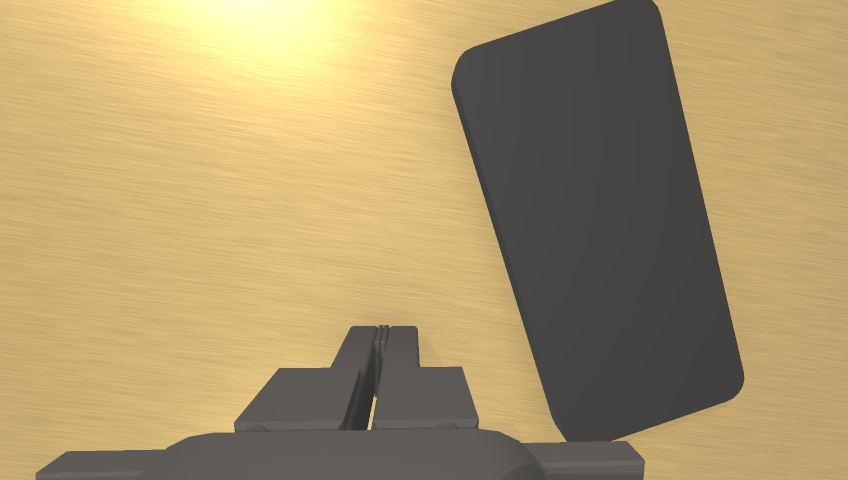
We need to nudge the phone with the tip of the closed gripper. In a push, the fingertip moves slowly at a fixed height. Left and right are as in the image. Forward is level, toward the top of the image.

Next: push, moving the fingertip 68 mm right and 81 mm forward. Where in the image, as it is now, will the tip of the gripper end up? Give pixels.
(560, 140)

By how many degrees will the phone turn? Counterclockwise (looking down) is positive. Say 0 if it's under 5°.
-30
